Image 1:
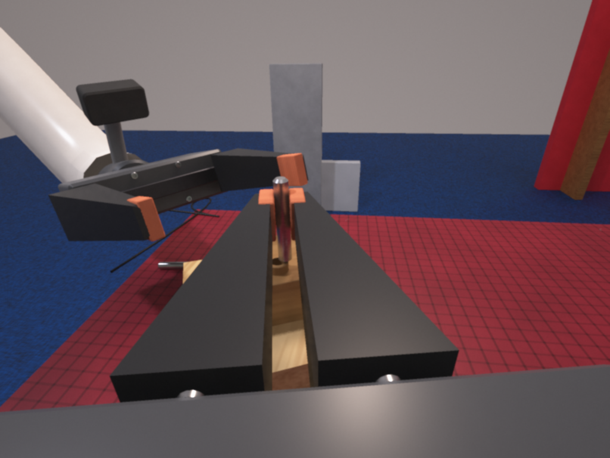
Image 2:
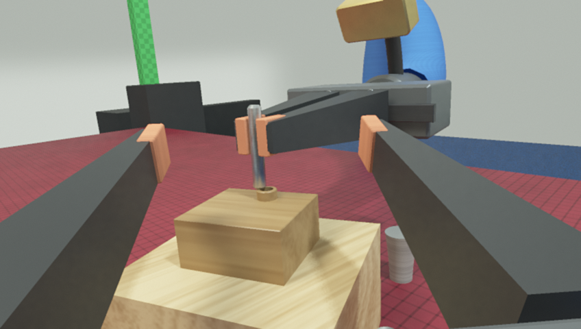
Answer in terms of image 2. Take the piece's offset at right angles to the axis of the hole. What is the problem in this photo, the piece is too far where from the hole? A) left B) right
A
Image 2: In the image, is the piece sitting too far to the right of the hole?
No
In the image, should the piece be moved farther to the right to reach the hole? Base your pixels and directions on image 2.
Yes
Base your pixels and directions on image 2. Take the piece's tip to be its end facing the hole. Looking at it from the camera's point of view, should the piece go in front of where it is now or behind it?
front
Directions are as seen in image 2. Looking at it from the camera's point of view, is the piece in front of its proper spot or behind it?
behind
